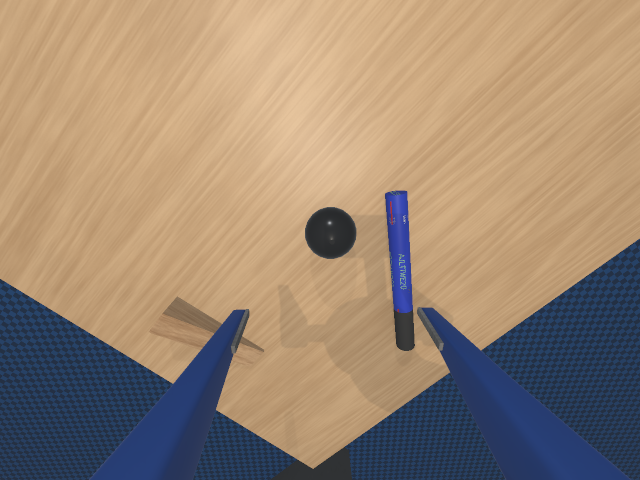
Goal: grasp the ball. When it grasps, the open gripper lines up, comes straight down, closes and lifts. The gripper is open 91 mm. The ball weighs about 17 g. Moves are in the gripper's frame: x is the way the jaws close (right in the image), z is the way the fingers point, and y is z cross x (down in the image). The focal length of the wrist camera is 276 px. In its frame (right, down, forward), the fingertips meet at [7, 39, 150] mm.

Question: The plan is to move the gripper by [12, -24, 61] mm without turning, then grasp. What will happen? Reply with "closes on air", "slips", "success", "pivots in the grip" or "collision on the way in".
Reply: success

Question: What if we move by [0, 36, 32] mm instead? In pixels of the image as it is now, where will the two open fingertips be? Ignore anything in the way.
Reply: [264, 329] and [394, 328]

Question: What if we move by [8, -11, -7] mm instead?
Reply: [259, 301] and [439, 299]
